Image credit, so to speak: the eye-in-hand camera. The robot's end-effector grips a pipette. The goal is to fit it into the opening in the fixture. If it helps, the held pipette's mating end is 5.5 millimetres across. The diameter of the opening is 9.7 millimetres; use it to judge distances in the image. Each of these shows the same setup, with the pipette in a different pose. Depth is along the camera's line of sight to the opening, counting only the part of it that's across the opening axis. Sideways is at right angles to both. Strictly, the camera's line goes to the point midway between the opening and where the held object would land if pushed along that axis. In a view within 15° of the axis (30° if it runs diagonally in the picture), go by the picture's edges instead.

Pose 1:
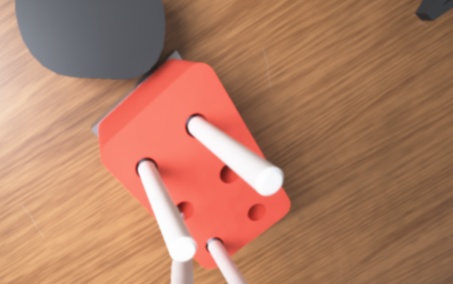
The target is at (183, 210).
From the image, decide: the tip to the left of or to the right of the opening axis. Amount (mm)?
Left, 1.2 mm
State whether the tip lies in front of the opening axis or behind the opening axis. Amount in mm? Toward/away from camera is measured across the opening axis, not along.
Behind, 0.7 mm
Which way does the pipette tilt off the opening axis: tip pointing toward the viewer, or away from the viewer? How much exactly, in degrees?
Away, 10 degrees
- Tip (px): (182, 213)
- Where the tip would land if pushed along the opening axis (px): (182, 213)

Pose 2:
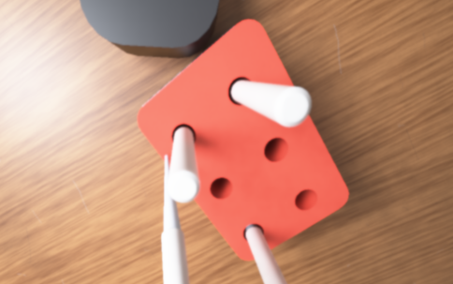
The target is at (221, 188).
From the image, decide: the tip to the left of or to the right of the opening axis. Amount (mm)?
Left, 20.7 mm
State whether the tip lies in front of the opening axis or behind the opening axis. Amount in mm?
In front, 16.2 mm
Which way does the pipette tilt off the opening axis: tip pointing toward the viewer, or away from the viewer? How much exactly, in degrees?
Toward, 21 degrees
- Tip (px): (166, 156)
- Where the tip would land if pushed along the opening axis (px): (166, 155)

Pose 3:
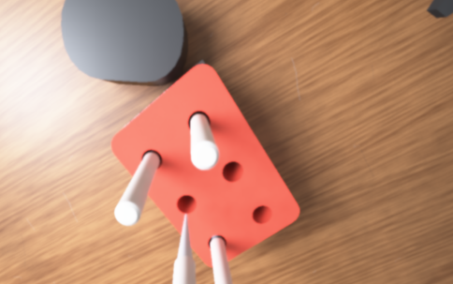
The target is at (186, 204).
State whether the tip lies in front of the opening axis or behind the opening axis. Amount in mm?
Behind, 1.7 mm
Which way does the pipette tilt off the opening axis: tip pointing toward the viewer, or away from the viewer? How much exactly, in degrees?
0 degrees
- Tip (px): (186, 215)
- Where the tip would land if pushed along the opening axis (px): (186, 207)

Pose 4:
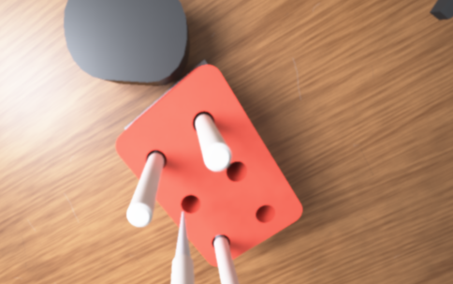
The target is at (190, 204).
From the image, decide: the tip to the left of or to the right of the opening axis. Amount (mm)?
Left, 3.6 mm
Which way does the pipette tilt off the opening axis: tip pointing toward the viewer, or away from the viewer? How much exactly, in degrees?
Toward, 1 degree
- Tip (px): (183, 212)
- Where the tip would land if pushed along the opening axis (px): (183, 204)

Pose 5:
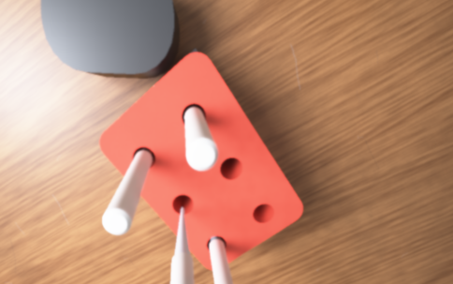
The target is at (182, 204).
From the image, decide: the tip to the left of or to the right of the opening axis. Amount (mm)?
Left, 0.1 mm
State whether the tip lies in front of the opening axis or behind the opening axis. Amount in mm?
Behind, 1.8 mm
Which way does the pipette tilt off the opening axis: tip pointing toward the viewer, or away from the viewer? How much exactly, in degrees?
Toward, 1 degree
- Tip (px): (182, 208)
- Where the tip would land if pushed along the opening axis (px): (182, 208)

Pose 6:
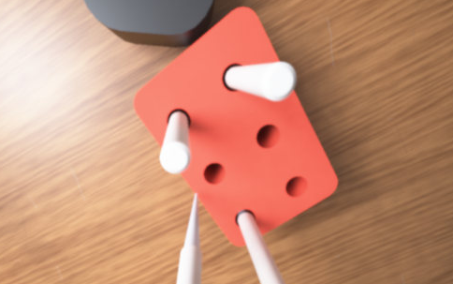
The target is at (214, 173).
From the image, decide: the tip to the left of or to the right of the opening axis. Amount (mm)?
Left, 9.3 mm
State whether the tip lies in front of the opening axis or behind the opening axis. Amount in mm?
Behind, 6.4 mm
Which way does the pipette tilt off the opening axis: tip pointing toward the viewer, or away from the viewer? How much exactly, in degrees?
Toward, 6 degrees
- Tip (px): (196, 194)
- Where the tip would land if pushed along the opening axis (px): (196, 192)
